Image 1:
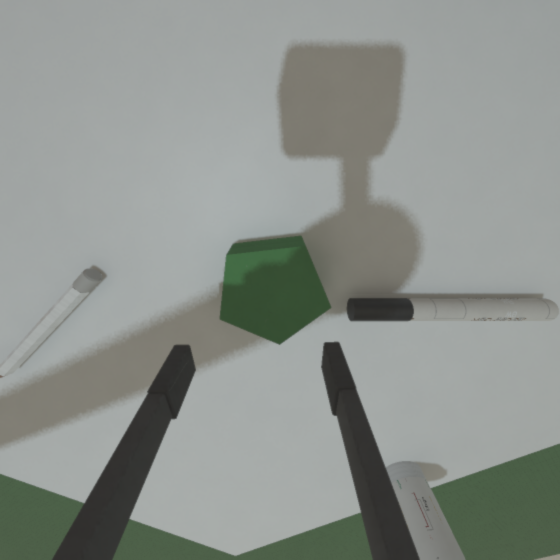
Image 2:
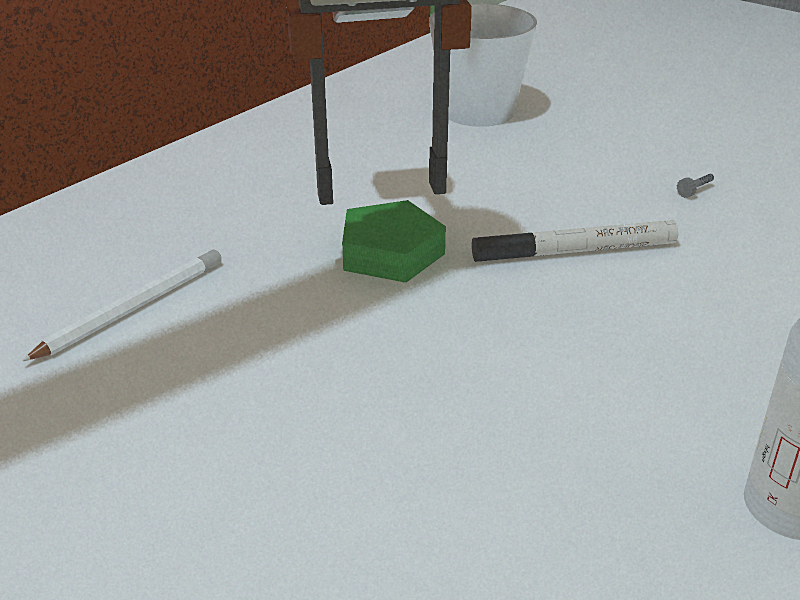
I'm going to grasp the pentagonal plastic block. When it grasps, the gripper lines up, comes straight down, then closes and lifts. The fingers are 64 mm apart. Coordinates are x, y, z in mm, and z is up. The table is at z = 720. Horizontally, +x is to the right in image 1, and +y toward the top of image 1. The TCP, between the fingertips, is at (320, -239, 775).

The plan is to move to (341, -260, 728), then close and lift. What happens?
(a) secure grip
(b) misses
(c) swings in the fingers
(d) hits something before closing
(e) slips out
e
